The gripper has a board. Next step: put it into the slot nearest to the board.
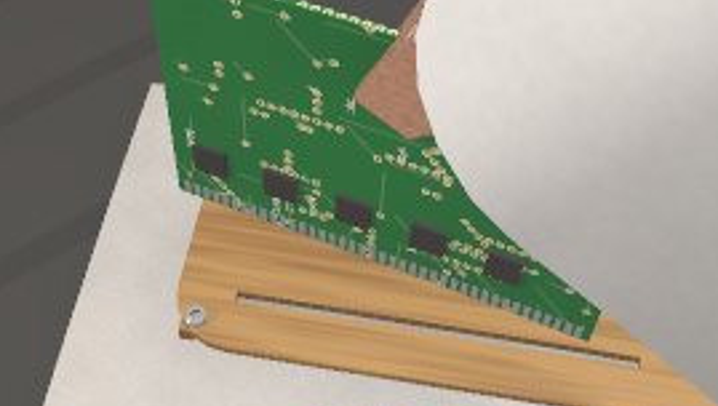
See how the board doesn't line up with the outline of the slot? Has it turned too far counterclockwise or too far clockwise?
clockwise

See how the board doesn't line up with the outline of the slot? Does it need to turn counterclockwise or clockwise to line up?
counterclockwise

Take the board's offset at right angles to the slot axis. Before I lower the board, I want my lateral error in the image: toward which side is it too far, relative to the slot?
The left.
